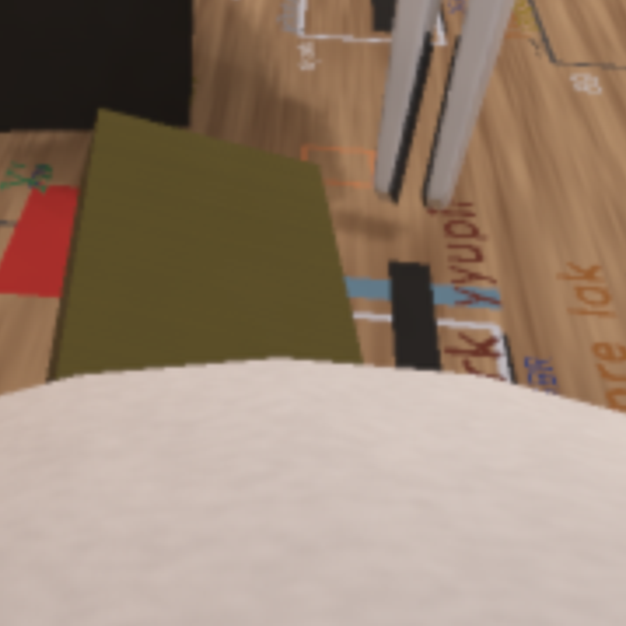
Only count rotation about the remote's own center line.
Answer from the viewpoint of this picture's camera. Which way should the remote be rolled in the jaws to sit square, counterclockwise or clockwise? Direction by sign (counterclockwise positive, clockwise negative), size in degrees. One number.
16
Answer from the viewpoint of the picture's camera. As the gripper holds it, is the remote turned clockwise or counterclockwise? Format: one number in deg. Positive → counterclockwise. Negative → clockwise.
-16
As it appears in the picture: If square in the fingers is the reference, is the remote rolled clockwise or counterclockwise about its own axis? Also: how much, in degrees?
Clockwise, 16°
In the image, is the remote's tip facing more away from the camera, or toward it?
Away
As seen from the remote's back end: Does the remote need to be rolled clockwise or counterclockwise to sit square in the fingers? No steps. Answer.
Counterclockwise
